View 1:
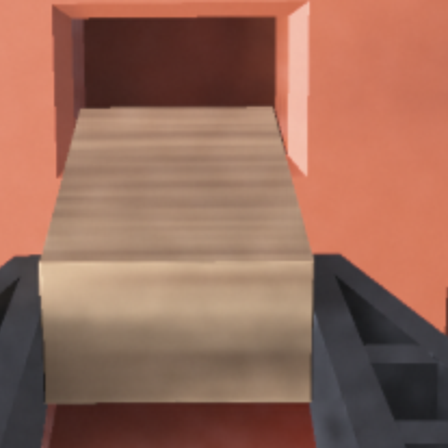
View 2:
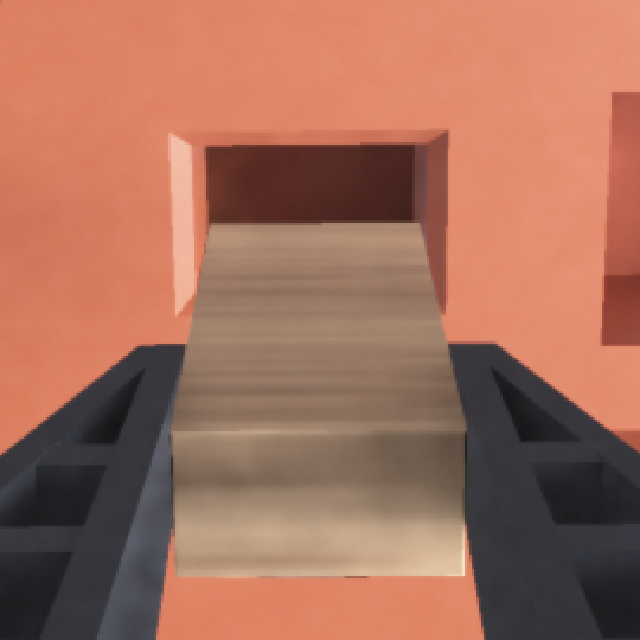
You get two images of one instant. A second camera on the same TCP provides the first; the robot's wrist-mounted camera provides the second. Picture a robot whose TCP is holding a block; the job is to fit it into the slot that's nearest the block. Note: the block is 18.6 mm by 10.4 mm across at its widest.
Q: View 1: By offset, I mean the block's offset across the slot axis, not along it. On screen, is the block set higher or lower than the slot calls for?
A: lower
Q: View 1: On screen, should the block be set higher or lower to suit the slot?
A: higher
